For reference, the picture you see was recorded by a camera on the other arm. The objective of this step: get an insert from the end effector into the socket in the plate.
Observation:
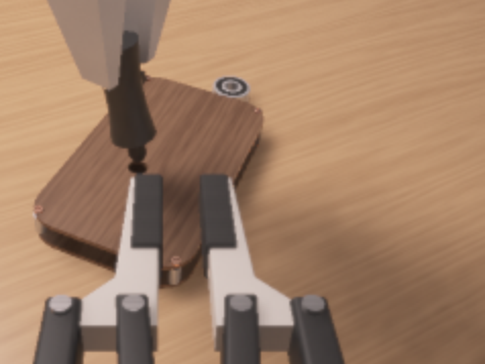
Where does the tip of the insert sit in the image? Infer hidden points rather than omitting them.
(138, 158)

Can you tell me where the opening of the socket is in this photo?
(137, 167)

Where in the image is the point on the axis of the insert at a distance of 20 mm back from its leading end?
(130, 120)

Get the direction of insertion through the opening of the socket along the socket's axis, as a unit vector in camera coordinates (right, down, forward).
[-0.05, 0.69, 0.72]

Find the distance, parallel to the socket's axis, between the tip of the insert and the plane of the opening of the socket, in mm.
13.2 mm

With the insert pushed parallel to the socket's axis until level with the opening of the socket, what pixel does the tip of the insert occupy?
(138, 179)

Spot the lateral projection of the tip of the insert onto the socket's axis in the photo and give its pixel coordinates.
(138, 145)

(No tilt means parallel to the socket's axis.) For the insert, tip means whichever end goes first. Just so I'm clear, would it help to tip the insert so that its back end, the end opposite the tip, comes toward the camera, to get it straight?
Yes

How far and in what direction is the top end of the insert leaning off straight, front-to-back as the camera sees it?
6.4° away from the camera

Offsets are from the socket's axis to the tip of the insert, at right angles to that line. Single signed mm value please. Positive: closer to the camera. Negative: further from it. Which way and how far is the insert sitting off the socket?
8.7

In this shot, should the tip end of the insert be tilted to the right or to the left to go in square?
It should be tilted to the left.

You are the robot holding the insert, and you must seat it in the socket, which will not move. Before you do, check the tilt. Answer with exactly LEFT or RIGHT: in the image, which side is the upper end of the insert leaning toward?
LEFT
